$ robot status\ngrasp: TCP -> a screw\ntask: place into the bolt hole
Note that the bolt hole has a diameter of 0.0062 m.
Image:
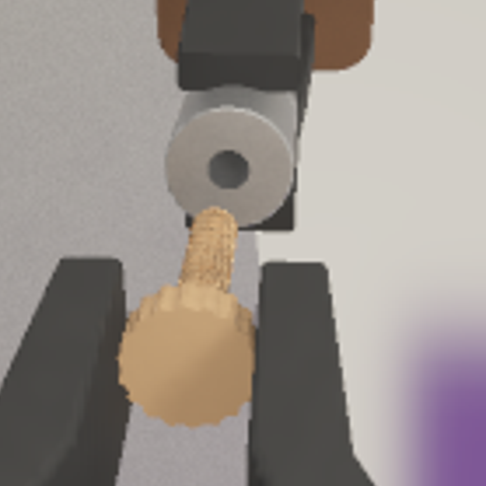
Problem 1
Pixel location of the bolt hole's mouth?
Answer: [228, 170]
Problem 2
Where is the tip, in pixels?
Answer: [214, 228]
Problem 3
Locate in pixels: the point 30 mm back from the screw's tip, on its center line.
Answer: [191, 350]
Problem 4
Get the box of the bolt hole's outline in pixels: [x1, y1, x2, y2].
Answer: [207, 150, 249, 189]
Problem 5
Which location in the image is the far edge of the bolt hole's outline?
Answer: [224, 189]
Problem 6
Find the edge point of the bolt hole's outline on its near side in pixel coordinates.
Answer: [232, 150]
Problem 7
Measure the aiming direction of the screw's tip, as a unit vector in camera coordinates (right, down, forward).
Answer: [-0.01, -0.53, 0.85]
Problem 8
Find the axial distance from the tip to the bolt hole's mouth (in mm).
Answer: 24.7 mm
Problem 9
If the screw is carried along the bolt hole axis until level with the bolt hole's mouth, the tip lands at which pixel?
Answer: [228, 158]
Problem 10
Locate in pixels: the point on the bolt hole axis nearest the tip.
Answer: [214, 241]
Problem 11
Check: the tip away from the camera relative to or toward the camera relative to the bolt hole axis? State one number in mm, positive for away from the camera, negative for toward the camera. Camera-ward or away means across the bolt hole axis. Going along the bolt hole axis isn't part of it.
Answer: -1.7
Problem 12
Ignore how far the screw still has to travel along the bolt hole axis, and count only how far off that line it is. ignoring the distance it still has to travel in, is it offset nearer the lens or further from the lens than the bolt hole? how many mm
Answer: nearer the lens, 1.7 mm
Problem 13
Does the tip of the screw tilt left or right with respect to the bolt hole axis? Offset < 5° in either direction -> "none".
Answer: none
